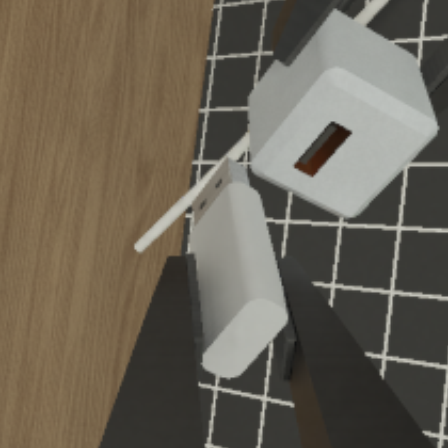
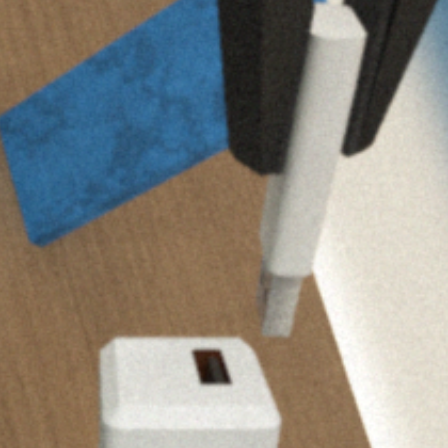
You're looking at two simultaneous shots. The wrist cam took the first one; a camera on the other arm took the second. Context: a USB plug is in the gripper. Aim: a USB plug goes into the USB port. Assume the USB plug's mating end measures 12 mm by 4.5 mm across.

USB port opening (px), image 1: (322, 149)
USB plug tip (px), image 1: (218, 185)
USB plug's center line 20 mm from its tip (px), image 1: (227, 241)
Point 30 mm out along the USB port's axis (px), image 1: (337, 261)
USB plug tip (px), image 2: (271, 316)
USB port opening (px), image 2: (211, 366)
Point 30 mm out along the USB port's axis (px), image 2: (229, 165)
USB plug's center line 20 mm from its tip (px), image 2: (293, 206)
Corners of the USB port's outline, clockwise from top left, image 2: (191, 349), (221, 349), (233, 385), (200, 385)
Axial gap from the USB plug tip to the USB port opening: 0.0012 m
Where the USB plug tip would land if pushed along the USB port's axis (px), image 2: (270, 323)
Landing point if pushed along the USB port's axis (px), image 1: (218, 181)
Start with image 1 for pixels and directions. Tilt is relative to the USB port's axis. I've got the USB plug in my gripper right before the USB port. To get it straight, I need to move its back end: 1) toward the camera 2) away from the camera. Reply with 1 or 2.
2
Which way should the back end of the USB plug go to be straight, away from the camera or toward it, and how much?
Away from the camera, 9 degrees.
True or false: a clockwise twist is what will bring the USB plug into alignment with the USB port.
False
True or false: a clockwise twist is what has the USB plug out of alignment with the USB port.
True
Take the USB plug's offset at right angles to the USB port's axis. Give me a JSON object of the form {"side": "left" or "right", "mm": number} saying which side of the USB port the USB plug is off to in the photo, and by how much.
{"side": "left", "mm": 19.7}
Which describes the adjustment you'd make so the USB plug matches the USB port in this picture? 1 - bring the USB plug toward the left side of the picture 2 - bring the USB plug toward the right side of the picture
2
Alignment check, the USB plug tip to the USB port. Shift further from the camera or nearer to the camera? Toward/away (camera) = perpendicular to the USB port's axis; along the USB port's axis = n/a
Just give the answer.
Nearer
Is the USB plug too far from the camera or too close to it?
Too far from the camera, by 5.7 mm.
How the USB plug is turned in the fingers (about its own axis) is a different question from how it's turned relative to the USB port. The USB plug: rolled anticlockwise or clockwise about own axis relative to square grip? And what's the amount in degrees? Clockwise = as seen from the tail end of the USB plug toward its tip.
31° clockwise
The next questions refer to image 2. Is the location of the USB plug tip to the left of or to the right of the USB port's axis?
Right
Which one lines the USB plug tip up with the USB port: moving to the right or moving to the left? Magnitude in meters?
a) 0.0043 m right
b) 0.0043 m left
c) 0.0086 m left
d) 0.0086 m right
c
